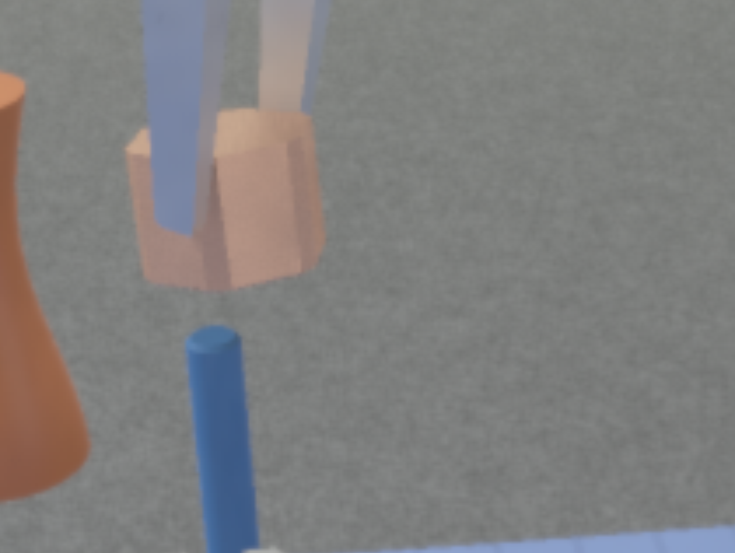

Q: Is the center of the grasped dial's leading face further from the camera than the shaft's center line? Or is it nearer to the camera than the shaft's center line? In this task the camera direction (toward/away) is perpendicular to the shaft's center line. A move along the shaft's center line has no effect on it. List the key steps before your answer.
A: Bottom at (236, 260), shaft at (212, 335)
Gap along the axis ≈ 11.6 mm
Pushed straight on, it lands at (243, 338)
Its miss has a component of 5.5 px nearer to the camera
Scale that way ≈ 3.25 px/mm
Offset = 5.5 / 3.25 = 1.7 mm
Answer: nearer
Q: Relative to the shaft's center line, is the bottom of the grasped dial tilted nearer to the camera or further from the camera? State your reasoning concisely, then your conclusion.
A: Bottom at (236, 260)
10 mm back along its center line: (226, 189)
If it were straight, that would be at (230, 192)
The difference has a component of 3.1 px further from the camera
At about 2.82 px/mm, that's 3.1 / 2.82 = 1.1 mm
Its rear end leans asin(1.1 / 10) = 6° that way, so its bottom points nearer to the camera
Answer: nearer
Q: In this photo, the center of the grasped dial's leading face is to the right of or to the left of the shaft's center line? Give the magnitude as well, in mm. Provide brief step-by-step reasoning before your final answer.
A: Bottom at (236, 260), shaft at (212, 335)
Gap along the axis ≈ 11.6 mm
Pushed straight on, it lands at (243, 338)
Its miss has a component of 30.2 px to the right
Scale that way ≈ 7.3 px/mm
Offset = 30.2 / 7.3 = 4.1 mm
Answer: 4.1 mm right
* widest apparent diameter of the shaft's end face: 45 px
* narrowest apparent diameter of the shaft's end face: 20 px
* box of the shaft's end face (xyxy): [190, 325, 234, 345]
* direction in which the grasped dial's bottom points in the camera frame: [0.11, 0.95, 0.30]
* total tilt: 7°
